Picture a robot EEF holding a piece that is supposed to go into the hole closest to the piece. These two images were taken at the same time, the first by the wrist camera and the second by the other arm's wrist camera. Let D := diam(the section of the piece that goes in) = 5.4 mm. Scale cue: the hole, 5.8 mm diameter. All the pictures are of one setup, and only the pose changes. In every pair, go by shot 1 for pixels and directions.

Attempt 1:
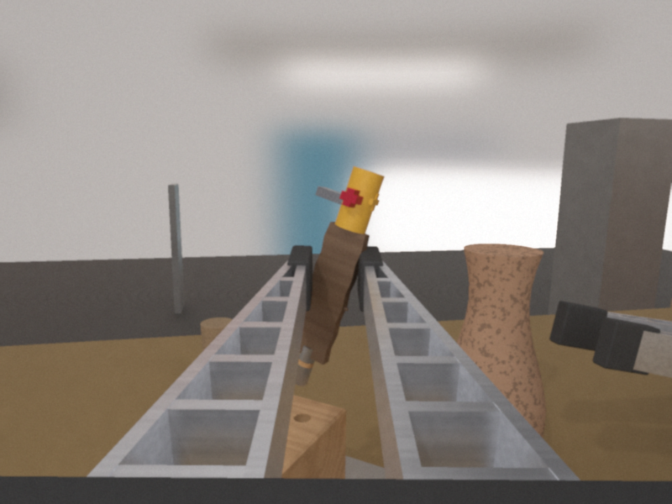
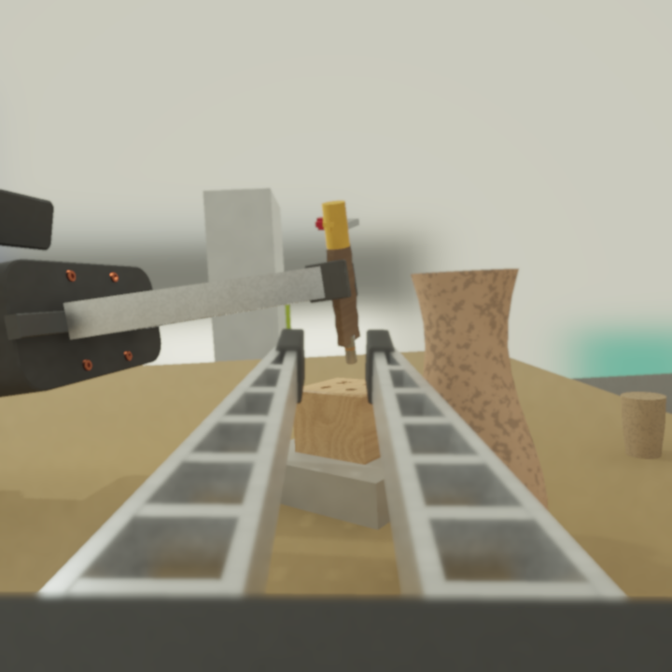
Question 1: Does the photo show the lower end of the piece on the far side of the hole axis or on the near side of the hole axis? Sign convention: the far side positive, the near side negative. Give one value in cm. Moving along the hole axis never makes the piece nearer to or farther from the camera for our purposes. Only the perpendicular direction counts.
0.07
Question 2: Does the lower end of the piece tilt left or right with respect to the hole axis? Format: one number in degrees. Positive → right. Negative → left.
-17
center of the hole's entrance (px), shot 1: (302, 417)
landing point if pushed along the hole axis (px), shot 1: (299, 416)

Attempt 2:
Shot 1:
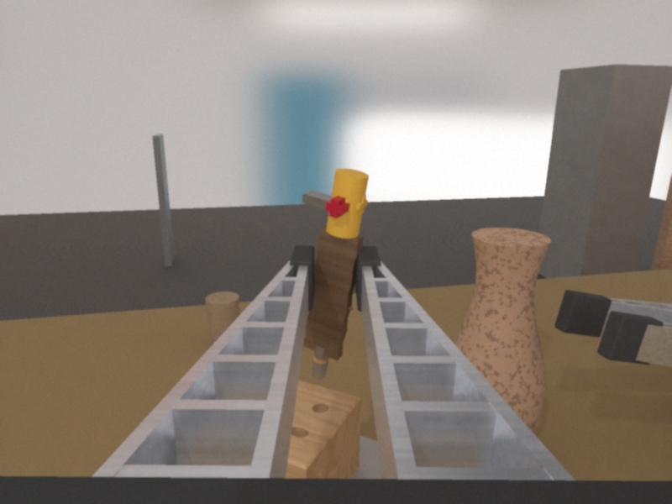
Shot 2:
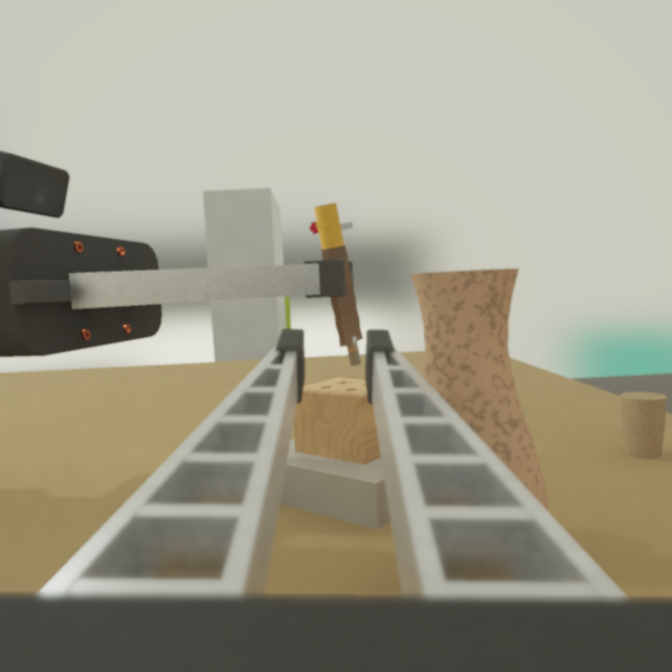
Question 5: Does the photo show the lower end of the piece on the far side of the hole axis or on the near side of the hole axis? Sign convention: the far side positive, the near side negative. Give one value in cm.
0.26
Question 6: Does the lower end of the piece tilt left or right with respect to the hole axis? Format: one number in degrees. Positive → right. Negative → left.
-8
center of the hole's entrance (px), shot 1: (320, 407)
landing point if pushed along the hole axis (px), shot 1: (318, 403)

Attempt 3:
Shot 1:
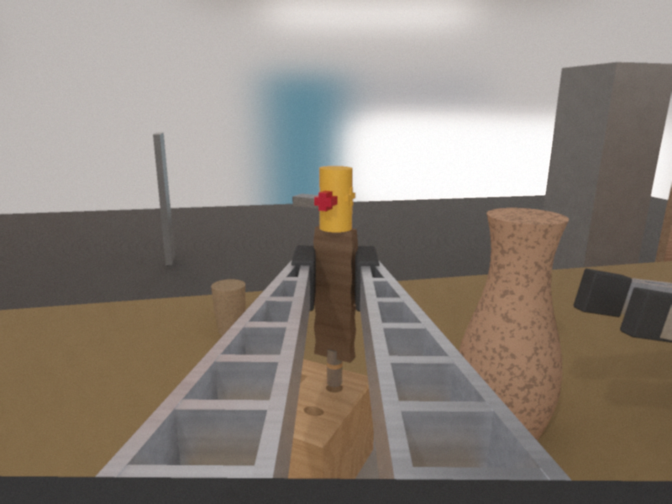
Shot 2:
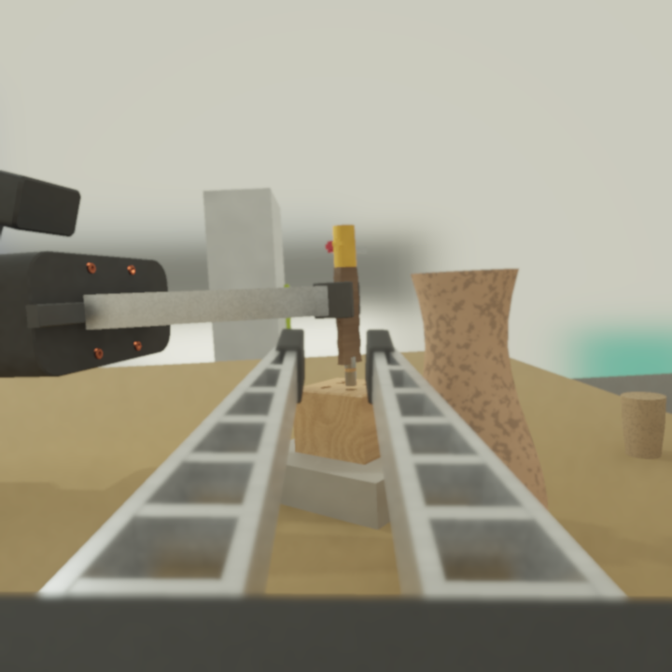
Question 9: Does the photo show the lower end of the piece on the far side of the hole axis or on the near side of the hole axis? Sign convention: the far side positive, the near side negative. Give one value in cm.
0.00
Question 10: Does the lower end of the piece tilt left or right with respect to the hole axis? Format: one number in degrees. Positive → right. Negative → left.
0
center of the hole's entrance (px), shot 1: (334, 387)
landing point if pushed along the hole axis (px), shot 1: (334, 387)

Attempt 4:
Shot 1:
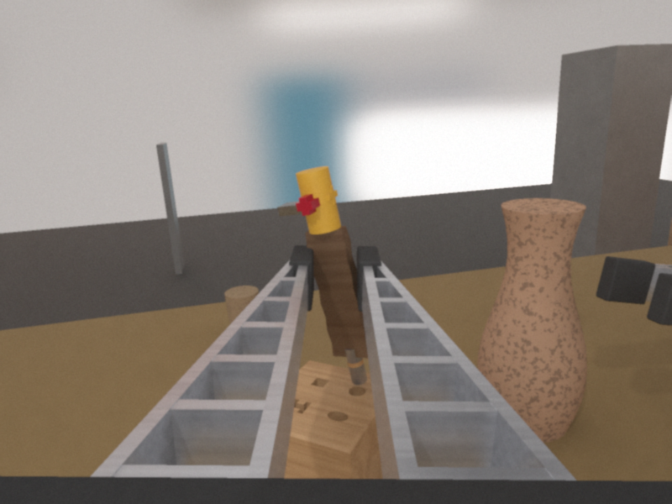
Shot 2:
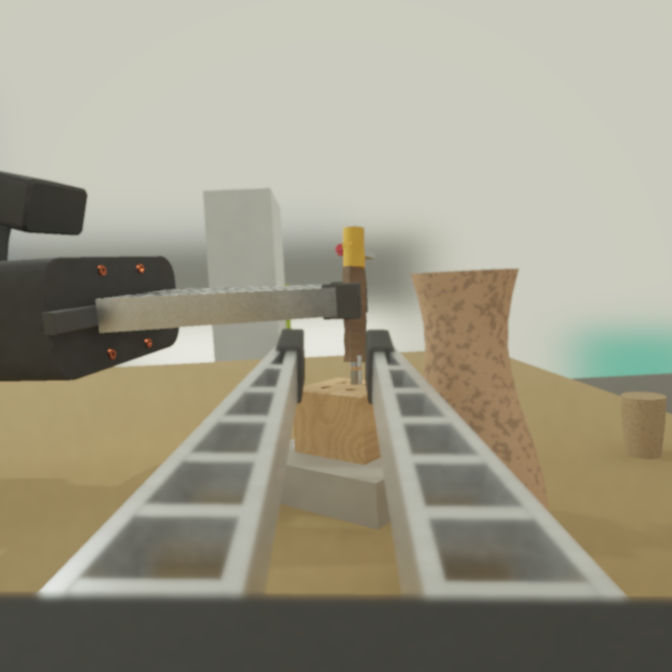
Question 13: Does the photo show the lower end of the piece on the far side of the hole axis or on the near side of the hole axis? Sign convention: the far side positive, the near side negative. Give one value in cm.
0.27
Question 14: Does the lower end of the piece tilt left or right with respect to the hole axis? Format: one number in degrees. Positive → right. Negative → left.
9
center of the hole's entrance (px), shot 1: (357, 391)
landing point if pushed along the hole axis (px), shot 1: (359, 386)
